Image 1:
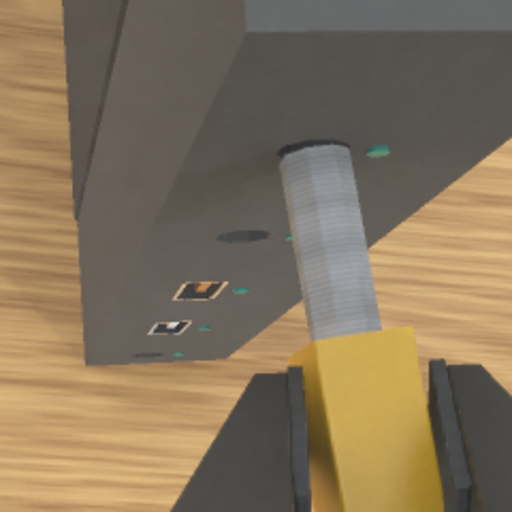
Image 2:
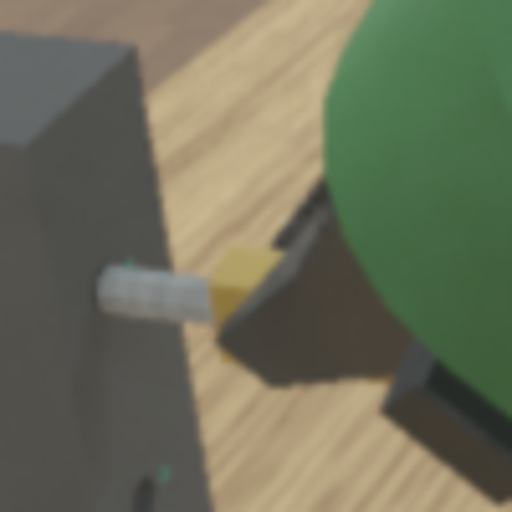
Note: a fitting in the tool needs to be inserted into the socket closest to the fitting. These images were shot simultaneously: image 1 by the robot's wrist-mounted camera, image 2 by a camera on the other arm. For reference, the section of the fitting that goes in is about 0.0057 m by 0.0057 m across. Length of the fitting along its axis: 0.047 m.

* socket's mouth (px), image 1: [313, 150]
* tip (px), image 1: [313, 154]
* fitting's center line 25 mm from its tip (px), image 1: [365, 442]
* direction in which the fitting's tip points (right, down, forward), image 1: [-0.17, -0.98, 0.11]
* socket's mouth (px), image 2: [105, 289]
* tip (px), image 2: [107, 289]
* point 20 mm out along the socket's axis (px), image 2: [242, 315]
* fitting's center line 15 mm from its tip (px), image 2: [214, 302]
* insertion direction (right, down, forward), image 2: [-0.85, -0.03, 0.52]
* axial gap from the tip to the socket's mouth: 0.4 mm
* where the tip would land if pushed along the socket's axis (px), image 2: [105, 288]
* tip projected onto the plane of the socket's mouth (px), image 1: [313, 150]
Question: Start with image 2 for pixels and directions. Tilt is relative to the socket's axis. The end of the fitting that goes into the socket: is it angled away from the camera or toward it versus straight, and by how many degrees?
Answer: Toward the camera, 5°
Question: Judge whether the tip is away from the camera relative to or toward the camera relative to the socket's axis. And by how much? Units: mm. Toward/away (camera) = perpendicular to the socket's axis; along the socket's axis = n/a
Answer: 0.0 mm
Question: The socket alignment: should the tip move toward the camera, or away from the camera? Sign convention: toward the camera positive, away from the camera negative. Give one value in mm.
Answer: 0.0
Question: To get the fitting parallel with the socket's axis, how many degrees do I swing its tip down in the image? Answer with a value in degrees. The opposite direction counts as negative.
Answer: -3
